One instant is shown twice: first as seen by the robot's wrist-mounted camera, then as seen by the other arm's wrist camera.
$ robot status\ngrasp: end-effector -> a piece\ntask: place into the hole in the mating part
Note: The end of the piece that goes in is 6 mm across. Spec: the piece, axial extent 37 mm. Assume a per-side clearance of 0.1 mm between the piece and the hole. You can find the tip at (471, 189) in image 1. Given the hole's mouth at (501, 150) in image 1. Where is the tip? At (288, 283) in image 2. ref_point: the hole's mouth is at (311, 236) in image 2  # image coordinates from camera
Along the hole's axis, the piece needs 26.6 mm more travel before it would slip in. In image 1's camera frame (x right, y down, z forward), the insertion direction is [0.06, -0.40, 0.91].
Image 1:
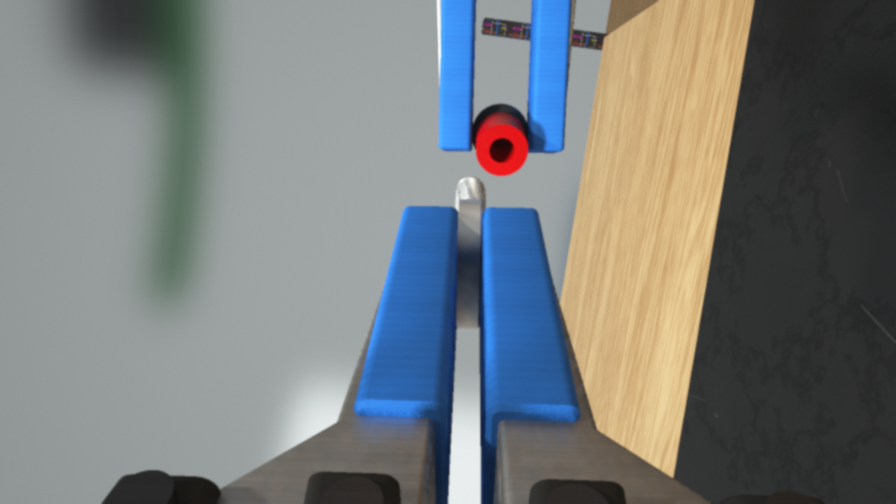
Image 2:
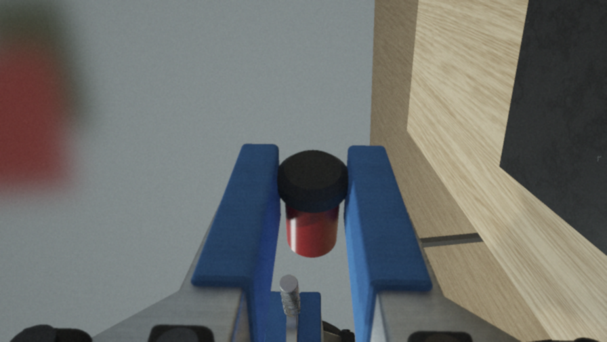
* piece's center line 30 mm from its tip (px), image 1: (469, 265)
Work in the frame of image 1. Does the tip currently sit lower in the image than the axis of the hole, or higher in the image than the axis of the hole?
lower
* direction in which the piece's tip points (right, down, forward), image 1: [0.04, -0.51, 0.86]
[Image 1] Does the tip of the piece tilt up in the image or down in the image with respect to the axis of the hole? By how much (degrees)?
up, 6.8°
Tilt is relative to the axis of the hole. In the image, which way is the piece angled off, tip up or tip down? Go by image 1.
Tip up
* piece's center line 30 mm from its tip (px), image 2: (293, 316)
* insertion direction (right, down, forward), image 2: [0.00, -0.71, -0.70]
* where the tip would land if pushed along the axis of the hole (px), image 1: (473, 158)
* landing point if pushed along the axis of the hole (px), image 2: (285, 229)
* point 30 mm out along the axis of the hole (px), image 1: (505, 185)
